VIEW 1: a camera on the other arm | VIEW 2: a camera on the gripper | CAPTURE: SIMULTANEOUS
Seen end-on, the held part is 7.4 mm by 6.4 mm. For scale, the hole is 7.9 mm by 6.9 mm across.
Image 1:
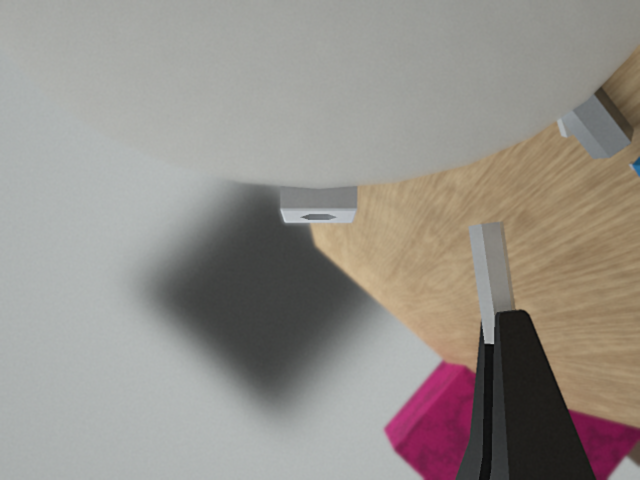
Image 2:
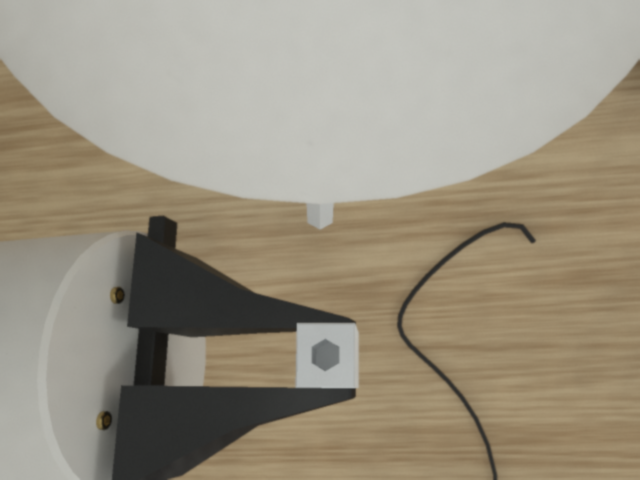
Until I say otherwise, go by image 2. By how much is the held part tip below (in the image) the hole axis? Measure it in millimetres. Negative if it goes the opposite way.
-34.9

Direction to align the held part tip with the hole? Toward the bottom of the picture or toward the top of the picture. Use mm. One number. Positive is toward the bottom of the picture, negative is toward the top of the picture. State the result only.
34.9

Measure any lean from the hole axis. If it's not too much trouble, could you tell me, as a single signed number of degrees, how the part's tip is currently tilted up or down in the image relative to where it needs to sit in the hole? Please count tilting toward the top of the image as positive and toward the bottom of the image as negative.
-7°

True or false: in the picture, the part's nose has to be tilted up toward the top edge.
True

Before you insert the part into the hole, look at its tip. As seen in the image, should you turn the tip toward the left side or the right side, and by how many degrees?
The right side, 6 degrees
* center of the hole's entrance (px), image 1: (318, 217)
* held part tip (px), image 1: (485, 223)
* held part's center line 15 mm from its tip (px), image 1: (495, 295)
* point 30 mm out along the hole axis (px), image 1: (318, 361)
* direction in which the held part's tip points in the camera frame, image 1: [-0.13, -0.99, 0.04]
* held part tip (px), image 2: (320, 216)
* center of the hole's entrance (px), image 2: (325, 354)
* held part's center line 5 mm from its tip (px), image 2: (320, 207)
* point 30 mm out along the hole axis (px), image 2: (310, 345)
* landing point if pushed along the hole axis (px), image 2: (320, 218)
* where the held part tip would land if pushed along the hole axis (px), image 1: (485, 215)
